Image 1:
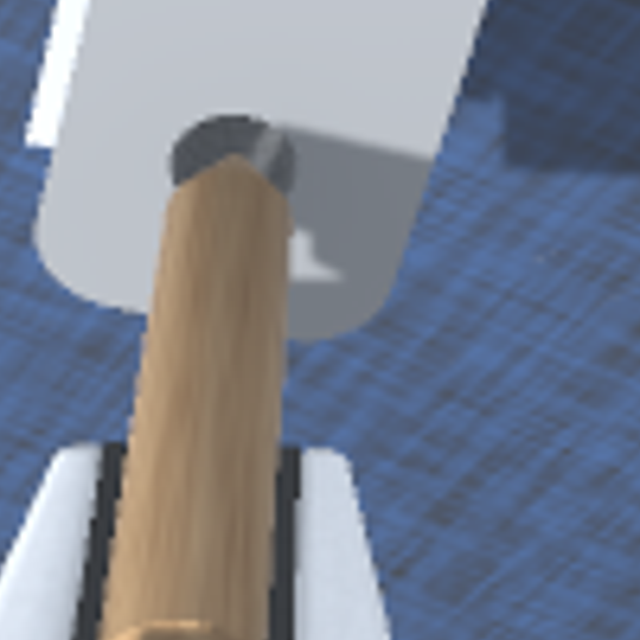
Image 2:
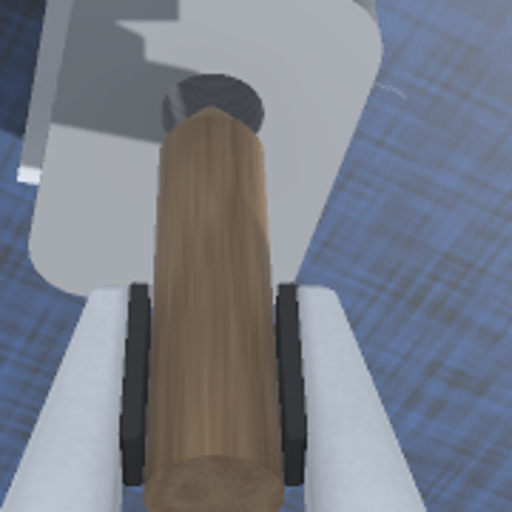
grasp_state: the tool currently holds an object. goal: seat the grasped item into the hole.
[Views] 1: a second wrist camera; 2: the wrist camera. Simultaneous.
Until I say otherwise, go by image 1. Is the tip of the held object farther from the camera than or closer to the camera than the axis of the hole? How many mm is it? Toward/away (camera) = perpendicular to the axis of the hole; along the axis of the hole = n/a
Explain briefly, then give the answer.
Image 1: tip at (234, 167), hole at (233, 166)
Image 2: tip at (211, 116), hole at (212, 114)
Let g be the gap along the axis, d the offset away from image 1's camera, and s the offset to the right in image 1
s ≈ 0.1 mm
In image 1 it looks 0.0 mm out along the axis: 0.66 g + 0.75 d = 0.0
In image 2 it looks 0.2 mm out along the axis: 0.64 g - 0.77 d - 0.06 s = 0.2
Solving: g = 0.2 mm, d = -0.1 mm
=> 0.1 mm closer
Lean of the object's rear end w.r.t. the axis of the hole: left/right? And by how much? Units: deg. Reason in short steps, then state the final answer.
Tip at (234, 167)
30 mm back along its center line: (201, 468)
If it were straight, that would be at (204, 468)
The difference has a component of 2.4 px left
At about 14.19 px/mm, that's 2.4 / 14.19 = 0.2 mm
Its rear end leans asin(0.2 / 30) = 0° that way
=> 0°
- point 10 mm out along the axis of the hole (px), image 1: (224, 253)
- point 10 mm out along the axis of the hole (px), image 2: (212, 178)
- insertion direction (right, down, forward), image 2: [0.00, -0.62, 0.78]
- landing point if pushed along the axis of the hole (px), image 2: (211, 115)
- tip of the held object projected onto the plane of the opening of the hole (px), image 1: (234, 165)
